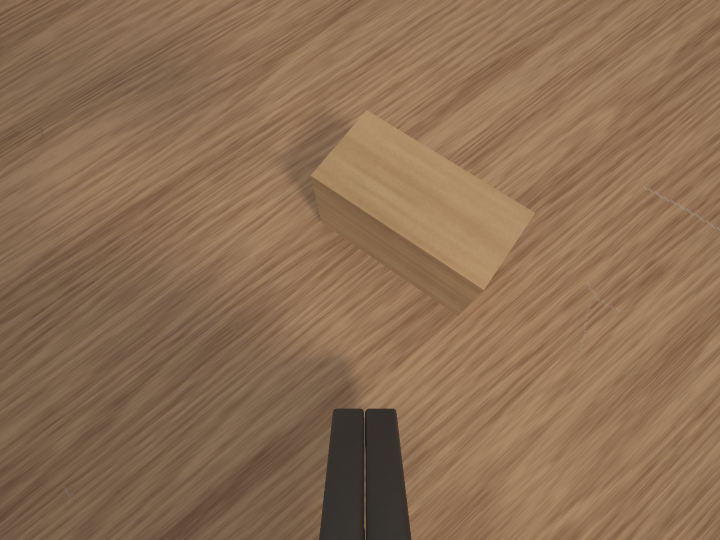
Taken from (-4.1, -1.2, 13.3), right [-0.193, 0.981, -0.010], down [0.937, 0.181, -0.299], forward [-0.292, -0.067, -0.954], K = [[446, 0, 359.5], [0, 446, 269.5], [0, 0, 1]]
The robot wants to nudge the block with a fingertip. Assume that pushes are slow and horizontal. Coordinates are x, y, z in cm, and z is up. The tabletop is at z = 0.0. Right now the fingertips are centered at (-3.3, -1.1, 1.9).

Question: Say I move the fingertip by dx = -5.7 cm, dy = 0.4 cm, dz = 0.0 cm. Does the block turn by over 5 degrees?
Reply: Yes.

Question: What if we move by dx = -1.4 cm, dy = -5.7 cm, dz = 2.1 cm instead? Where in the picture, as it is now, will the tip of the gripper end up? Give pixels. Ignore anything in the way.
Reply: (110, 329)

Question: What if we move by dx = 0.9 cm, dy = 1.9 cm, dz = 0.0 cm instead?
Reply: (438, 504)

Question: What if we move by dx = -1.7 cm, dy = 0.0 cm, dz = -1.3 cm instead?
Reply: (375, 377)
